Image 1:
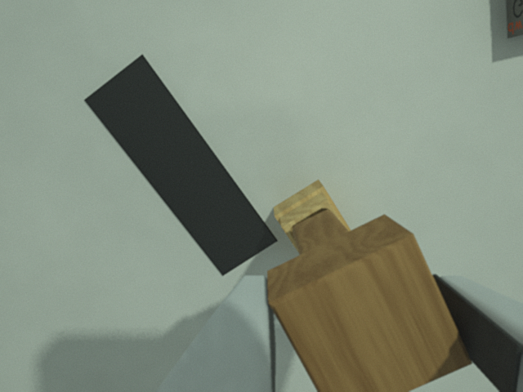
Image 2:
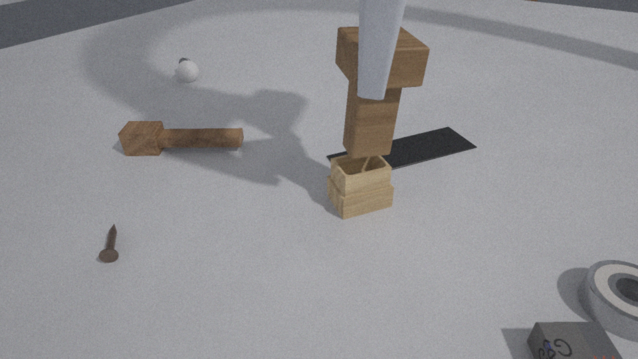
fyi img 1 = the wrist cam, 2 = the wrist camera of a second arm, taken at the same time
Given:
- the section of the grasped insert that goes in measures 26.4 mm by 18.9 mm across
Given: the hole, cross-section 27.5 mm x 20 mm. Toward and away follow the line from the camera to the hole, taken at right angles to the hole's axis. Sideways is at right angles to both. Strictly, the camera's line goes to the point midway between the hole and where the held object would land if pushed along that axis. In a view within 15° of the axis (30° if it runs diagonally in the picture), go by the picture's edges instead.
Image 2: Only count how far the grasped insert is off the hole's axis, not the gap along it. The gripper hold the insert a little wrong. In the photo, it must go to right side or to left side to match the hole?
Left side
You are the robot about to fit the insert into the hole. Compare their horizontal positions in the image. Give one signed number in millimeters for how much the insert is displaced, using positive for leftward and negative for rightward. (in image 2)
-2.9 mm
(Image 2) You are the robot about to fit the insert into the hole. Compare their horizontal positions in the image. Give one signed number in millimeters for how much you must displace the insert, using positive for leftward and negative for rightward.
+2.9 mm
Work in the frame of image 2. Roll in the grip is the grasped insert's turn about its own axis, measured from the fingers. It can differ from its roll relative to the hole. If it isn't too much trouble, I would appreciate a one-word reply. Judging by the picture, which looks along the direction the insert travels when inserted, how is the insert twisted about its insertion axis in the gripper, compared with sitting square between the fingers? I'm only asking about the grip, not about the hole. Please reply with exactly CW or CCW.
CCW
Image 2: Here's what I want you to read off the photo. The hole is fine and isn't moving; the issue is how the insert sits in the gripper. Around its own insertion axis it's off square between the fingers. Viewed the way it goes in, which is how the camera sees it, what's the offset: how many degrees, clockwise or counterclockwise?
27 degrees counterclockwise
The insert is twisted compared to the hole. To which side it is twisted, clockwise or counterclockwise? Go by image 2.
Clockwise
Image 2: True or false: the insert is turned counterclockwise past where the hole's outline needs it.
False
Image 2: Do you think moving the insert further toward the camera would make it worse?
No
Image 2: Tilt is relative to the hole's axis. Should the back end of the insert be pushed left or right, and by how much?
Left, 4°
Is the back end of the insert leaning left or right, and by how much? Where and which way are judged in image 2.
Right, 4°
